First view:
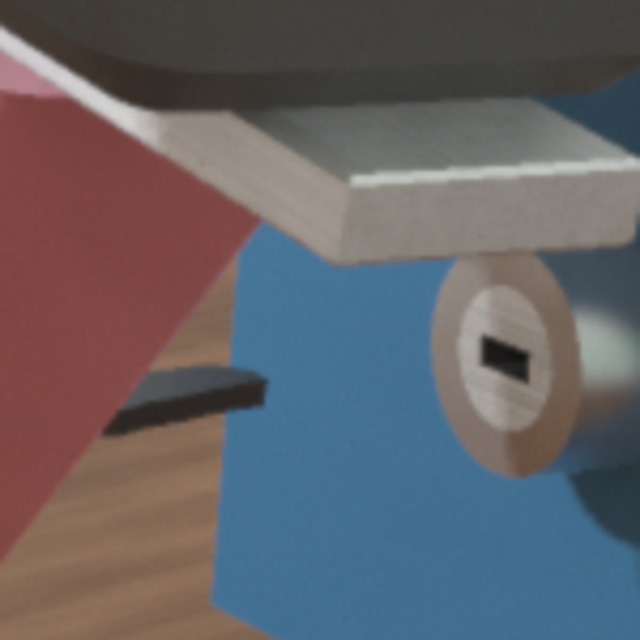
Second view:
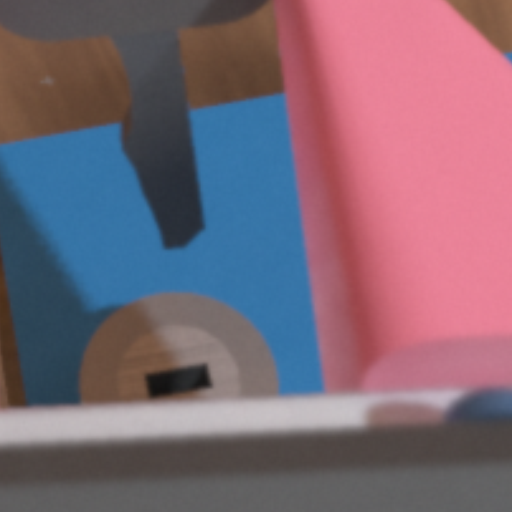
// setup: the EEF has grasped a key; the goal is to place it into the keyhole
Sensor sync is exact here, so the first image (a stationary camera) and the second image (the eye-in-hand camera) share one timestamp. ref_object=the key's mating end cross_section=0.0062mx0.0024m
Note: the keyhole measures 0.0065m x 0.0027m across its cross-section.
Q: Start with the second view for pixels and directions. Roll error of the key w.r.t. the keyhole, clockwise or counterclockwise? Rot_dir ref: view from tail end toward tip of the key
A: clockwise
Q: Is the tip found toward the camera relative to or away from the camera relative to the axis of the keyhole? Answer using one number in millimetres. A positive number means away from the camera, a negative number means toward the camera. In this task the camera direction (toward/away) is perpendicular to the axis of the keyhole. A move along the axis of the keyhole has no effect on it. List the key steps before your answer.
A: The second view: tip at (172, 237), keyhole at (178, 381)
The first view: tip at (258, 388), keyhole at (505, 358)
Let g be the gap along the axis, d the offset away from the second view's camera, and s the offset to the right in the second view
s ≈ 0.4 mm
In the second view it looks 12.4 mm out along the axis: 0.47 g + 0.88 d = 12.4
In the first view it looks 20.1 mm out along the axis: 0.78 g + 0.29 d + 0.55 s = 20.1
Solving: g = 25.3 mm, d = 0.6 mm
So: 0.6
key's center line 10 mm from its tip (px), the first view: (162, 400)
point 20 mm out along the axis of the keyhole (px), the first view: (314, 377)
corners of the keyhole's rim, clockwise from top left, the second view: (143, 374), (207, 362), (213, 387), (149, 399)
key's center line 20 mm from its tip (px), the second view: (151, 110)
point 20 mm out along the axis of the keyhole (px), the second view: (171, 274)
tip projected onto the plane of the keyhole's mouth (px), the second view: (181, 374)
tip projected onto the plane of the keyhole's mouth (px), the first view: (500, 364)
